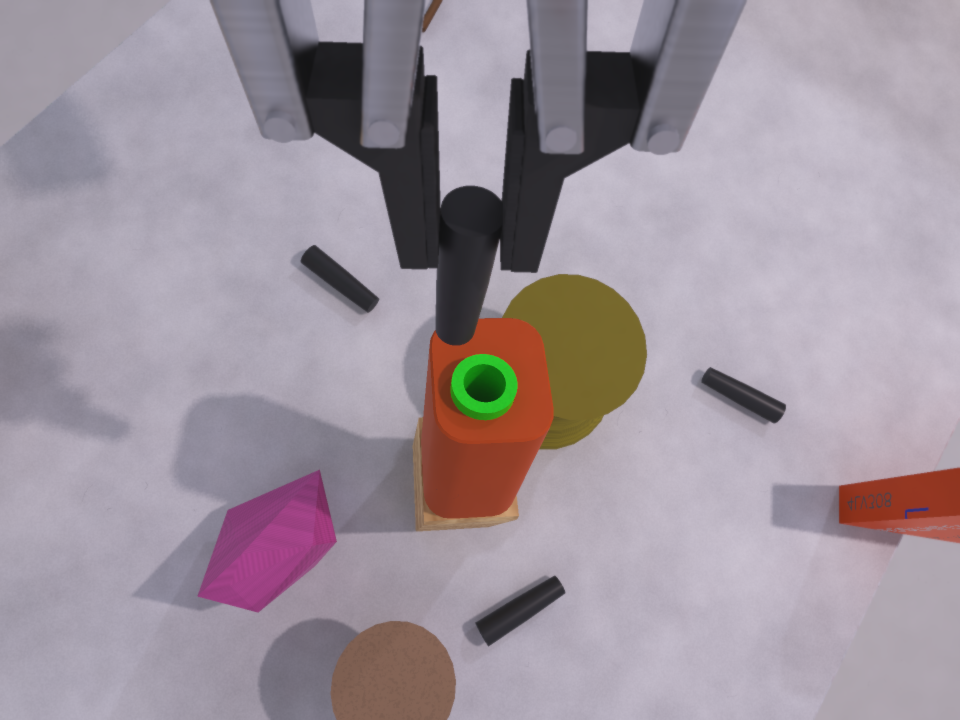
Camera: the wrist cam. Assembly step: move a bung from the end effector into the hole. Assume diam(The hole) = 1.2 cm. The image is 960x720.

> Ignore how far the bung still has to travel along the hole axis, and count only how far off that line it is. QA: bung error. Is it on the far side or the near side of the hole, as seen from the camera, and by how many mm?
Near side, 3.2 mm
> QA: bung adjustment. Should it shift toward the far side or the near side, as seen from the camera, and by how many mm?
Far side, 3.2 mm
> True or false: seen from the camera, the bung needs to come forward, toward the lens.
False
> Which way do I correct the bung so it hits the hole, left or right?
right
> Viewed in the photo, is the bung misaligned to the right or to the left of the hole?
Left
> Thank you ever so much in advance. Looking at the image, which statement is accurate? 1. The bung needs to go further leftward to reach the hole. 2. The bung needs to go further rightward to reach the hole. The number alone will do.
2
